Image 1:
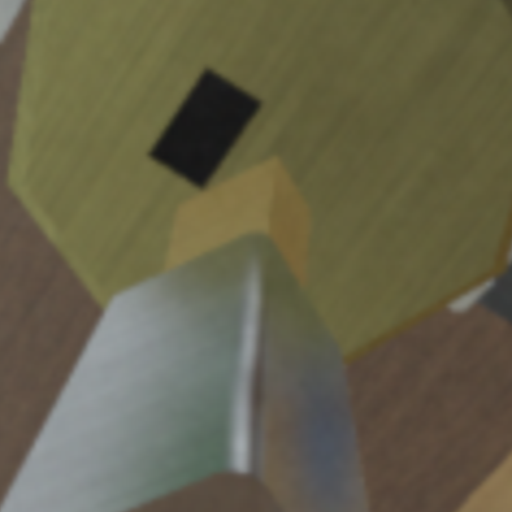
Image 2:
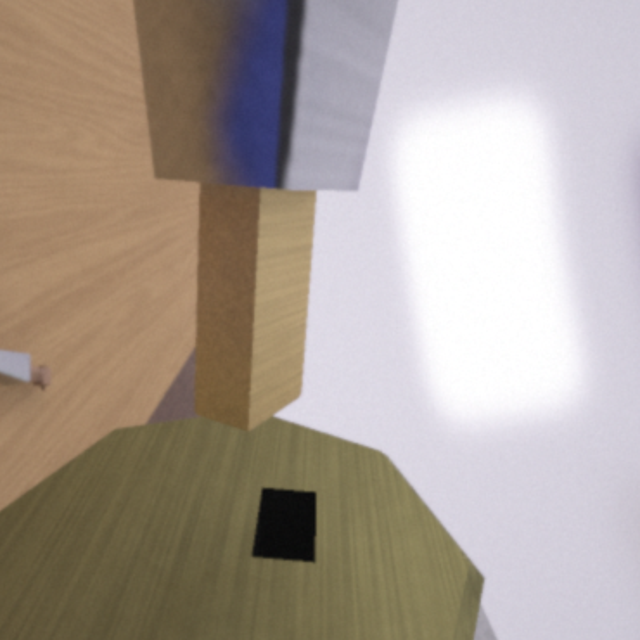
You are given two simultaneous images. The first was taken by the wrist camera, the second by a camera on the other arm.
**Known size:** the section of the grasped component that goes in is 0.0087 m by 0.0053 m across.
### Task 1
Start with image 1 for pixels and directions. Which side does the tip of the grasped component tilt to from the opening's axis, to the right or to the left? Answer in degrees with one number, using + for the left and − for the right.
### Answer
-4

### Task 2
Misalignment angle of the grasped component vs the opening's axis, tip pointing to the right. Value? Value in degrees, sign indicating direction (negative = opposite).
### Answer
4

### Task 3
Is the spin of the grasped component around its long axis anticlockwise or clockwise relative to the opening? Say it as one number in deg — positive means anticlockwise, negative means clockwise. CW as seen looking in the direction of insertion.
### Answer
-27

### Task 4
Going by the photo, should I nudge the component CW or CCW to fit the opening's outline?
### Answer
Nudge it 27° CCW.

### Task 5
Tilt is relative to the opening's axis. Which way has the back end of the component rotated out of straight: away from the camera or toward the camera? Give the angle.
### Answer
Away from the camera, 7°

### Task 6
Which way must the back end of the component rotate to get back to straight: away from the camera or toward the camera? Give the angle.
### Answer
Toward the camera, 7°

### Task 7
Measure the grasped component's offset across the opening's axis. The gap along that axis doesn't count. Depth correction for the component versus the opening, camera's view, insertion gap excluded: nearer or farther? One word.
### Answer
nearer

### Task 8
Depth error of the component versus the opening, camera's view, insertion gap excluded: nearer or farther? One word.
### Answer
farther
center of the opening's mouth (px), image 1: (204, 129)
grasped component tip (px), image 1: (244, 206)
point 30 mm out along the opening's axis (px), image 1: (199, 268)
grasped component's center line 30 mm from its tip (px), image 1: (211, 426)
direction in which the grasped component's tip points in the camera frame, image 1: [0.13, -0.59, 0.80]
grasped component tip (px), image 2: (250, 406)
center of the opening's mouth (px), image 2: (286, 521)
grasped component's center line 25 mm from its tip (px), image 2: (266, 97)
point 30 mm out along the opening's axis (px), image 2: (310, 206)
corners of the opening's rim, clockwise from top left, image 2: (261, 487), (316, 491), (315, 562), (251, 557)
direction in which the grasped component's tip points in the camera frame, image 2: [-0.07, 0.97, 0.24]
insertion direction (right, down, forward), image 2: [-0.06, 0.92, 0.38]
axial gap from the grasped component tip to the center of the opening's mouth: 12.5 mm
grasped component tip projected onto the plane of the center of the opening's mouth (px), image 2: (246, 518)
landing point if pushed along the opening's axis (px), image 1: (243, 153)
